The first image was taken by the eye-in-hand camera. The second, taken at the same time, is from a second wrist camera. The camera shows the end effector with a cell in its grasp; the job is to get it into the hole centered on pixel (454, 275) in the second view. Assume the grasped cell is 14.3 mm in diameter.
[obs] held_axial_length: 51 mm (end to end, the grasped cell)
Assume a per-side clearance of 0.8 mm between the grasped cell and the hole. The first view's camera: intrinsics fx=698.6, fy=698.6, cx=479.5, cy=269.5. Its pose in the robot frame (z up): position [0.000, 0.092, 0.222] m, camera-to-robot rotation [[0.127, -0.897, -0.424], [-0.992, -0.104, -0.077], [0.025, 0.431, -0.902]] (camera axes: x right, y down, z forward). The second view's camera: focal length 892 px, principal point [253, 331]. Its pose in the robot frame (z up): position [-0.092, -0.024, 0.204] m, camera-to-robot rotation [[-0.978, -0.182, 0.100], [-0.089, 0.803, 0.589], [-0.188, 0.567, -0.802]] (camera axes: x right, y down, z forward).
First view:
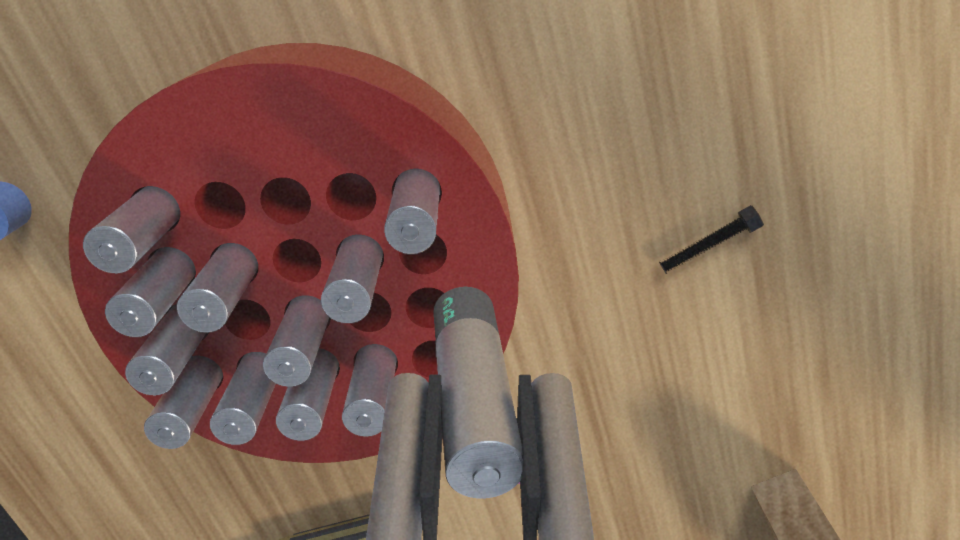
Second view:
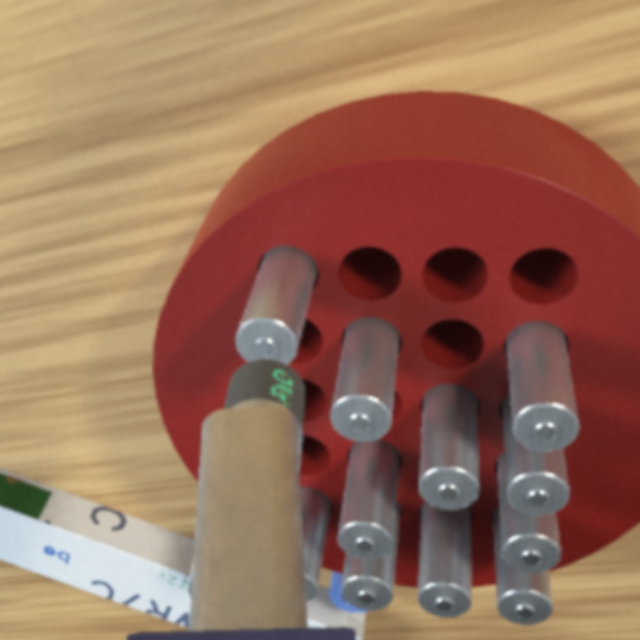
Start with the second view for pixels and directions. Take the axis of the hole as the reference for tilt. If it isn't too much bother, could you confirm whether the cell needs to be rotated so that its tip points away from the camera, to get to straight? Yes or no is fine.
No
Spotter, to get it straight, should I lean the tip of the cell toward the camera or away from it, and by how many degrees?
Toward the camera, 5°
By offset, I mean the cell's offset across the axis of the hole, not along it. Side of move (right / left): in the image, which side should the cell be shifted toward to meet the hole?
Right
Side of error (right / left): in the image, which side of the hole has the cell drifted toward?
Left
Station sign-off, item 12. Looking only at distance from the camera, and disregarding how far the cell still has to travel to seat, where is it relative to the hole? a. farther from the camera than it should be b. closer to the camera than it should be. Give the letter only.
b
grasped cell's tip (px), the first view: [463, 311]
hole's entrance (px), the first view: [428, 308]
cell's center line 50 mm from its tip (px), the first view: [485, 472]
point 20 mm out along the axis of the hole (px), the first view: [426, 338]
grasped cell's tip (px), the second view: [266, 390]
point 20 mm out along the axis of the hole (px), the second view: [454, 320]
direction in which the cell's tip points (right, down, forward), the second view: [0.09, -0.51, 0.86]
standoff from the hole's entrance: 66.0 mm
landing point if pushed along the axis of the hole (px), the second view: [313, 223]
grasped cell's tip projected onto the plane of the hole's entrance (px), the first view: [462, 212]
